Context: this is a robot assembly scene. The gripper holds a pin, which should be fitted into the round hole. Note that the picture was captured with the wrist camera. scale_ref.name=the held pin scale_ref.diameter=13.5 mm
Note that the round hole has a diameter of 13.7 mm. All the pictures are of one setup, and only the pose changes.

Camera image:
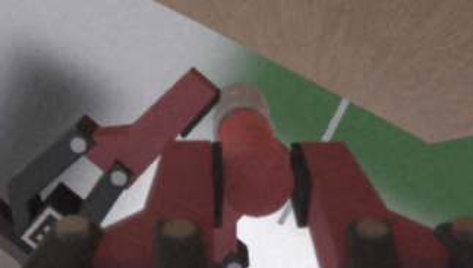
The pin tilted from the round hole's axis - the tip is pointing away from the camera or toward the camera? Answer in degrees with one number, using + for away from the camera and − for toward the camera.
+7.0
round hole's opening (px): [244, 133]

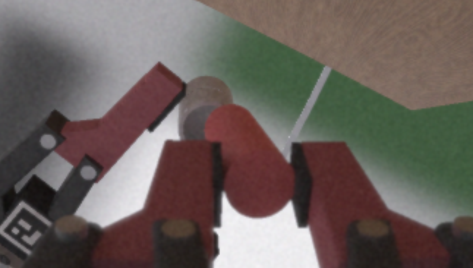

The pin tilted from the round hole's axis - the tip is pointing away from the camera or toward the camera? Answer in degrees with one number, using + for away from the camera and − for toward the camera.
+7.4
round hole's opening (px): [208, 129]

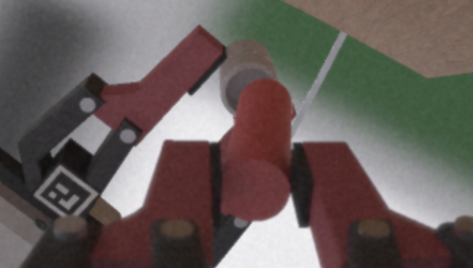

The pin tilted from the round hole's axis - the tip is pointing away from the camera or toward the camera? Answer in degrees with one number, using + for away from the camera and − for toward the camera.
+2.4
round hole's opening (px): [250, 92]

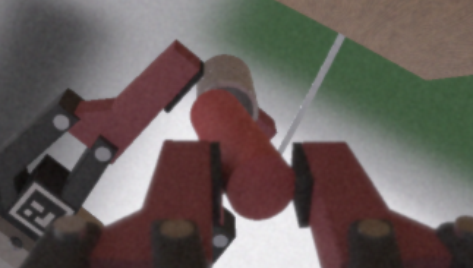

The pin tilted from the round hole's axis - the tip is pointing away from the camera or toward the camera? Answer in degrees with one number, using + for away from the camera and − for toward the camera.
+4.0
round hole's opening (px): [227, 111]

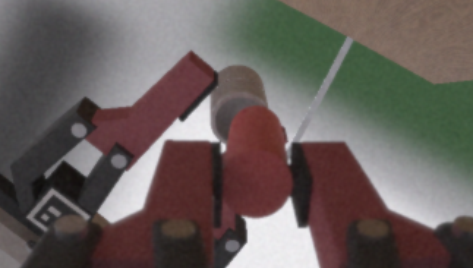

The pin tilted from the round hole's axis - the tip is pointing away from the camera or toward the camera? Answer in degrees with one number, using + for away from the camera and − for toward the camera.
+12.0
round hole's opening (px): [240, 121]
